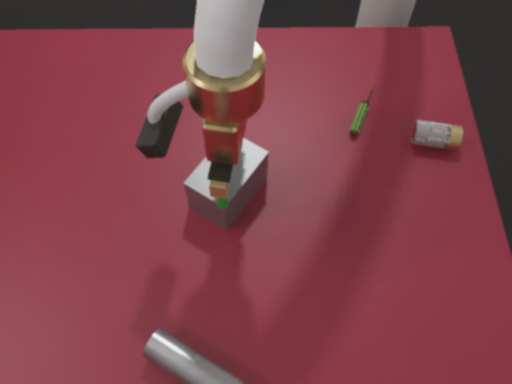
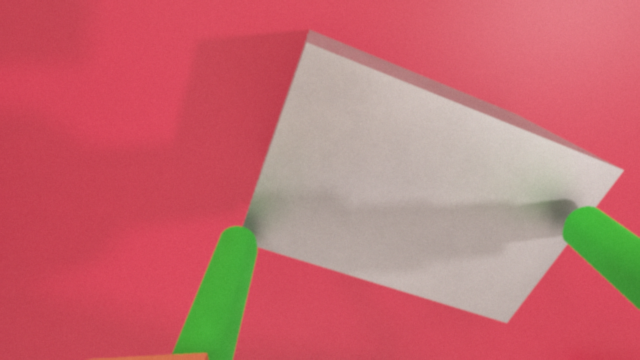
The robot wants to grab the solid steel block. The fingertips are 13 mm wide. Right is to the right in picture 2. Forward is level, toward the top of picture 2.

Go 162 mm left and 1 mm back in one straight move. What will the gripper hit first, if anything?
Nothing
